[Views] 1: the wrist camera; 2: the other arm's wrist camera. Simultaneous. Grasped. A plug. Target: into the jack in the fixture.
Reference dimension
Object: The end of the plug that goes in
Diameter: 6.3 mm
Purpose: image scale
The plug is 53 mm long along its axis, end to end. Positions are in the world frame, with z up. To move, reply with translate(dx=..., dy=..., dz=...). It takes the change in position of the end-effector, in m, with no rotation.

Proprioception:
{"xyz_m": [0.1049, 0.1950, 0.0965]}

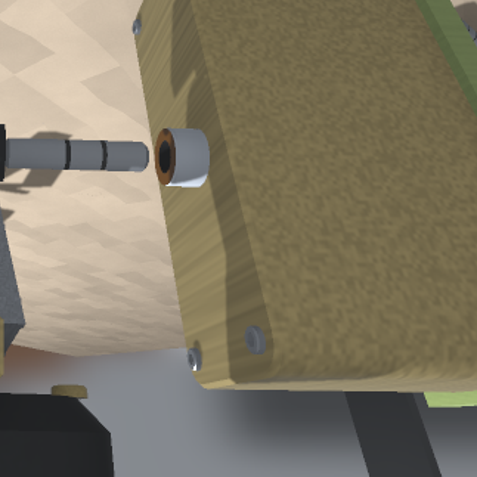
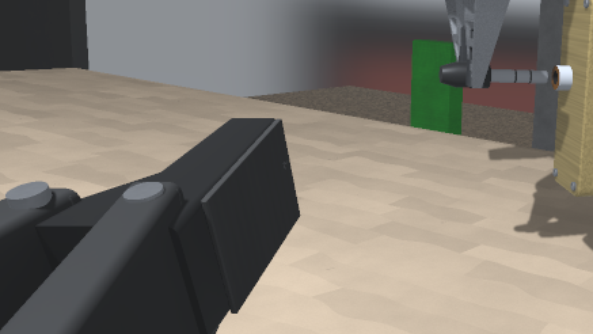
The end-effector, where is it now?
[0.1049, 0.1950, 0.0965]
